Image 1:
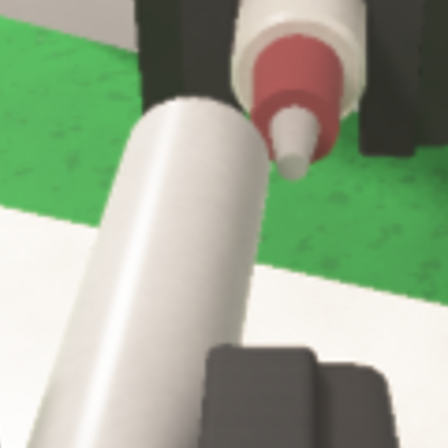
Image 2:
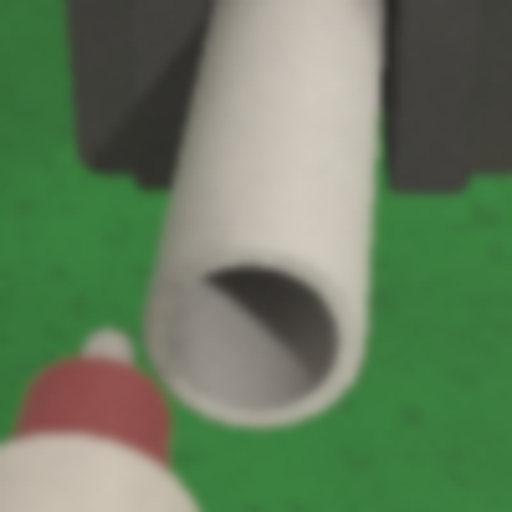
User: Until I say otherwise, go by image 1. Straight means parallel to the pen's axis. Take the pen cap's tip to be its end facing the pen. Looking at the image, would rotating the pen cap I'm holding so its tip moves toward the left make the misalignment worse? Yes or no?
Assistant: No
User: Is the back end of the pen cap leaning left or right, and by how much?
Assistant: Left, 2°
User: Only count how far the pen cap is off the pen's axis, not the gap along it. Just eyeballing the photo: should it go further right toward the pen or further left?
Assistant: It should go further right.
